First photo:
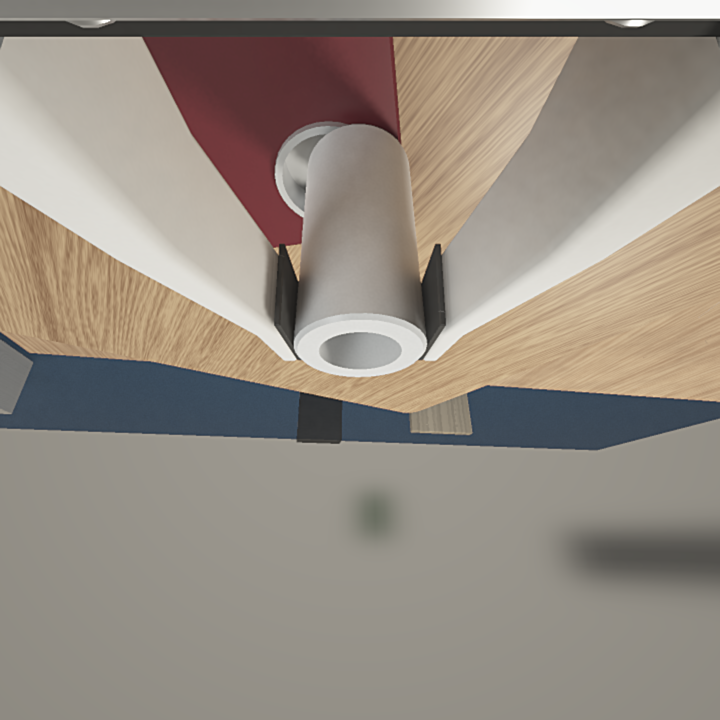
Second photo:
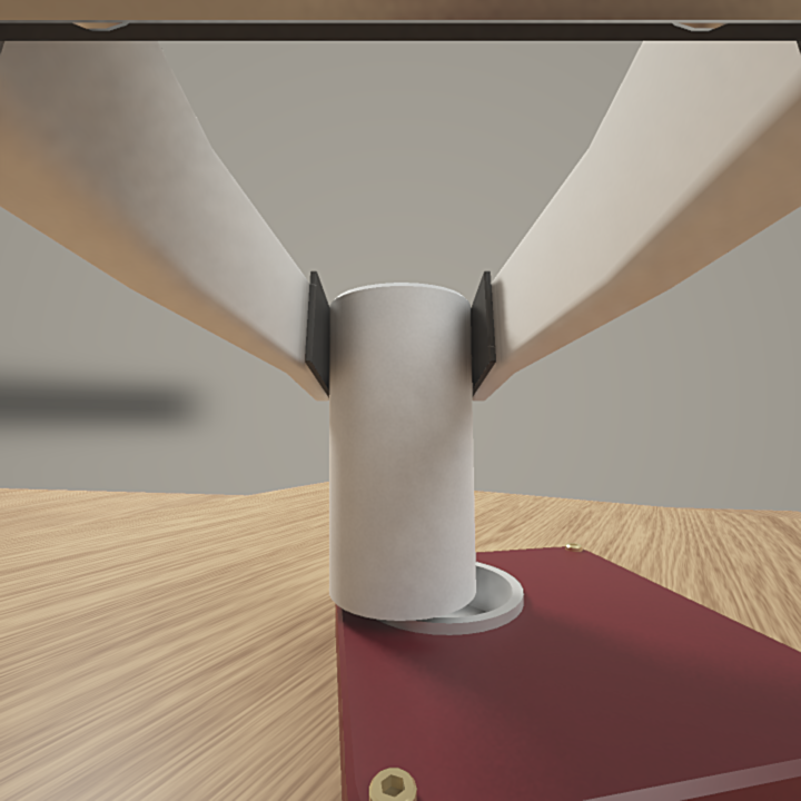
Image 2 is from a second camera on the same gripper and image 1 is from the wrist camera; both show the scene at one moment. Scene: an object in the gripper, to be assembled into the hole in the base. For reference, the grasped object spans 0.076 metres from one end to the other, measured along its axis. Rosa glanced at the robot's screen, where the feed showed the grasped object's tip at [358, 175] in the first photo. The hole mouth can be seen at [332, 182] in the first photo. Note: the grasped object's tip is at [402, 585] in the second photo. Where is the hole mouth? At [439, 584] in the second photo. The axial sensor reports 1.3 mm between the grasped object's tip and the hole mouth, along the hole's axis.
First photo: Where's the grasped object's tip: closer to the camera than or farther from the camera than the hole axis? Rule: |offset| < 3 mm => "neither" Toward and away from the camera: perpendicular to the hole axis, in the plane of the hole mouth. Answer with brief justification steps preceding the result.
The first photo: leading end at [358, 175], hole at [332, 182]
The second photo: leading end at [402, 585], hole at [439, 584]
Let g be the gap along the axis, d the offset away from the first photo's camera, and s the offset to the right in the first photo
s ≈ 10.1 mm
In the first photo it looks -3.2 mm out along the axis: 0.62 g + 0.78 d - 0.04 s = -3.2
In the second photo it looks -0.6 mm out along the axis: 0.93 g + 0.36 d - 0.02 s = -0.6
Solving: g = 1.4 mm, d = -4.7 mm
Answer: closer

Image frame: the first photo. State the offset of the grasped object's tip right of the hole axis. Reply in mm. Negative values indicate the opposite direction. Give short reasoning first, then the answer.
Leading end at [358, 175], hole at [332, 182]
Gap along the axis ≈ 1.3 mm
Pushed straight in, it lands at [358, 173]
Its miss has a component of 26.0 px right
Scale that way ≈ 2.58 px/mm
Offset = 26.0 / 2.58 = 10.1 mm
Answer: 10.1
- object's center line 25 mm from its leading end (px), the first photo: [359, 224]
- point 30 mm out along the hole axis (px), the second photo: [438, 474]
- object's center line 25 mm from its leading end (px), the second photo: [401, 490]
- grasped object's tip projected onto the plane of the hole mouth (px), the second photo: [402, 590]

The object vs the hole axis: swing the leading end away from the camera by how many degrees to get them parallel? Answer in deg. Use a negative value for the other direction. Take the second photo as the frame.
0
